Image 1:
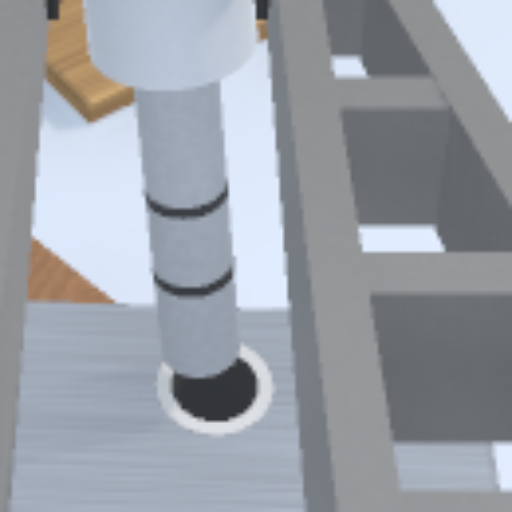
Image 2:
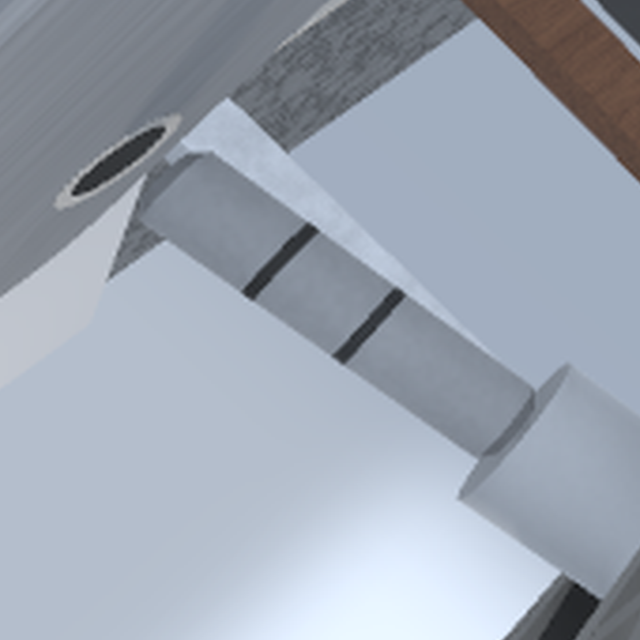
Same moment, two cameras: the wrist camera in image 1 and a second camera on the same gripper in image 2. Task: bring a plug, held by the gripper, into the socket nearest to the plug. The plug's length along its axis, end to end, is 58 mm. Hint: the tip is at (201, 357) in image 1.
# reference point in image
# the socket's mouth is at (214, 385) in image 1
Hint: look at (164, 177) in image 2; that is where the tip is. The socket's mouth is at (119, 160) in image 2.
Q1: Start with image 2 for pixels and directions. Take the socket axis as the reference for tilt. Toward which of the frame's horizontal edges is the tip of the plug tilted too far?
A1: Toward the bottom edge
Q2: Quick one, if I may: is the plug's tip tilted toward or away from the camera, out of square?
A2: Toward
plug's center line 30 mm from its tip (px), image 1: (172, 42)
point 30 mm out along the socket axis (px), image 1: (222, 106)
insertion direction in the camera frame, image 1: [0.00, 0.84, 0.54]
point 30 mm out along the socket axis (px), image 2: (434, 460)
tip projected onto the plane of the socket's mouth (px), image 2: (134, 148)
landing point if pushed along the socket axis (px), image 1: (200, 380)
